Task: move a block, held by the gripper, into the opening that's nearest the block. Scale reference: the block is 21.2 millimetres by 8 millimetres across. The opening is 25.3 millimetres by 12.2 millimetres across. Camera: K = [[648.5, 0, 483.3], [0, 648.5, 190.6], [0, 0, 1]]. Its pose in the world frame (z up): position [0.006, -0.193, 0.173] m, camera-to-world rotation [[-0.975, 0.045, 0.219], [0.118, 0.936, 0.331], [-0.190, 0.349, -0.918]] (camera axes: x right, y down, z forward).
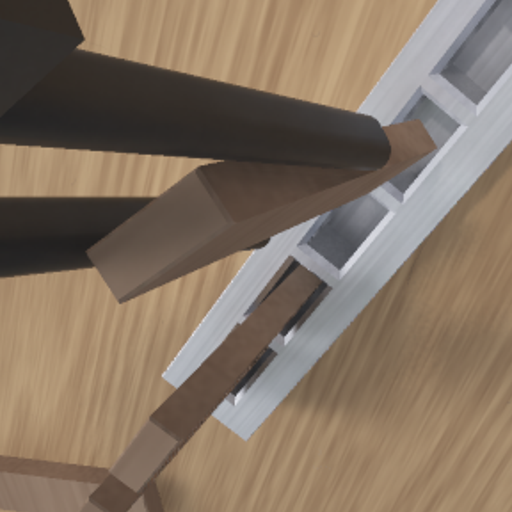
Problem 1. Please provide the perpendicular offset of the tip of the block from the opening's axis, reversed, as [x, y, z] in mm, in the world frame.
[-0.4, 1.3, 0.0]

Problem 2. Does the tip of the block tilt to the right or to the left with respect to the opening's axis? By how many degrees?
right, 3 deg

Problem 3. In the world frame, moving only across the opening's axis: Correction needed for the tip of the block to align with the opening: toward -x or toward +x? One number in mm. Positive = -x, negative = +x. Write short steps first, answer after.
Move to the right ≈ 0.5 mm, along [-0.99, 0.12, 0.00]
Move toward the bottom of the picture ≈ 1.2 mm, along [0.12, 0.99, 0.00]
x: 0.5 × -0.99 + 1.2 × 0.12 = -0.4 mm
So: 0.4

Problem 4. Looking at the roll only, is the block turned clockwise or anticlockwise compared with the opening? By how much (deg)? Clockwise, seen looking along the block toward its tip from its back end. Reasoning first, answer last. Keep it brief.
Across its tip, its midline runs from (386, 144) to (402, 169)
Matched to the opening, that would run from (383, 146) to (405, 166)
So it's rolled about 16° clockwise
So: clockwise, 16 deg

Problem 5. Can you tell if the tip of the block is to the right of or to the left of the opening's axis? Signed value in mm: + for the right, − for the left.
-0.5

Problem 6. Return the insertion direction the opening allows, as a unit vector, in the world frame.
[0.00, 0.00, -1.00]

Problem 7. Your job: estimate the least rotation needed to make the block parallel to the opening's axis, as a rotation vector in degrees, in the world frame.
[-10, -2, 0]

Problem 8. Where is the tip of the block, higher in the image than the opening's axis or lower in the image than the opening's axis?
higher

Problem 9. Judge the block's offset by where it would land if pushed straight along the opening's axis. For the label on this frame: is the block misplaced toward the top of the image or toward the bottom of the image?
Top

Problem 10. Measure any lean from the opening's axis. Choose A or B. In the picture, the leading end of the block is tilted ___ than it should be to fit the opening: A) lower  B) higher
A

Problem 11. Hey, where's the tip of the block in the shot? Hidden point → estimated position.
(394, 156)

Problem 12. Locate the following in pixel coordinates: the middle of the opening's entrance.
(411, 147)

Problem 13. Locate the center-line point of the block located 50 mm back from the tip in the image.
(282, 195)

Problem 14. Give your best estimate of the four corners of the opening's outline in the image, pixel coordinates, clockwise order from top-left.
(421, 95), (459, 127), (401, 196), (365, 166)

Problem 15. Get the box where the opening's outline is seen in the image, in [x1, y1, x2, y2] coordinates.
[365, 95, 459, 196]

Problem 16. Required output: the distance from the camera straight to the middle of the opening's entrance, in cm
16.7 cm

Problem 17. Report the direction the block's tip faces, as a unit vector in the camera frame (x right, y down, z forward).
[0.24, -0.18, 0.95]

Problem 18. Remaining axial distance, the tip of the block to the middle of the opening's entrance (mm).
11.8 mm

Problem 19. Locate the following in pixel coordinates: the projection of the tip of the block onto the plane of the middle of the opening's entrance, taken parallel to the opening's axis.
(409, 142)

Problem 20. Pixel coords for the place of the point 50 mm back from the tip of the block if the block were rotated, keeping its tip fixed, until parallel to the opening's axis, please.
(300, 245)
